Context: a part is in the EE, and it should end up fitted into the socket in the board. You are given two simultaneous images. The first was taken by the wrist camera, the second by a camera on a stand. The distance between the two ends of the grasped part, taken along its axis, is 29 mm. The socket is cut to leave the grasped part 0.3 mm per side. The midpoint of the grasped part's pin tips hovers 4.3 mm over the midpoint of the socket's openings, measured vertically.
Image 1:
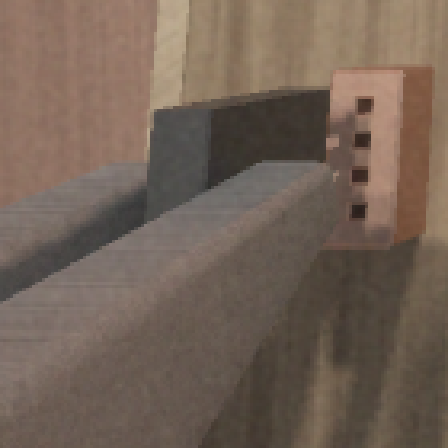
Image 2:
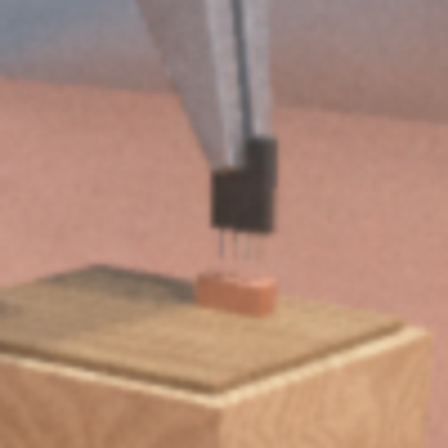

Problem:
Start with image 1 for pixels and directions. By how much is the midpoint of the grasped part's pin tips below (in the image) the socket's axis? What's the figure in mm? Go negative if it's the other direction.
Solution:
-0.7
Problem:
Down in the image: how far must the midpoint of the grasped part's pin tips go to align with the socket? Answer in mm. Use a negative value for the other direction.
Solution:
+0.7
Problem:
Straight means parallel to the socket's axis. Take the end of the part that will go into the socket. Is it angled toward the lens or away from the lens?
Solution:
Away from the lens
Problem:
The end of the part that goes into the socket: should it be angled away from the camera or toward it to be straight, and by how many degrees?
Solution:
Toward the camera, 4°
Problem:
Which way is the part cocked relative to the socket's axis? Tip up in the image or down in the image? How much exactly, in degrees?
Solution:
1 deg up
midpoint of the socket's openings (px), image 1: (360, 158)
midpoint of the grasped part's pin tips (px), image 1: (332, 158)
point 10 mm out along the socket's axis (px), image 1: (309, 171)
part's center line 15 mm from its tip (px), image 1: (259, 180)
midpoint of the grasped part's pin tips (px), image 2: (241, 259)
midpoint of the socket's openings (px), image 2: (237, 277)
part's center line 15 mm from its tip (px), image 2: (243, 195)
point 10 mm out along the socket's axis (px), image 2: (239, 234)
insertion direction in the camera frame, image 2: [-0.04, 0.96, 0.27]
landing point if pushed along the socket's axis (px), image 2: (240, 277)
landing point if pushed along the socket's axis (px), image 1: (353, 153)
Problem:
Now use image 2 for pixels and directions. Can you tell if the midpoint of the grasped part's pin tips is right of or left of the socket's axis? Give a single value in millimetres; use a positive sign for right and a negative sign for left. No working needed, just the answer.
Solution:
+0.8
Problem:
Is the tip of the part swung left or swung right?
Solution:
It's swung right.
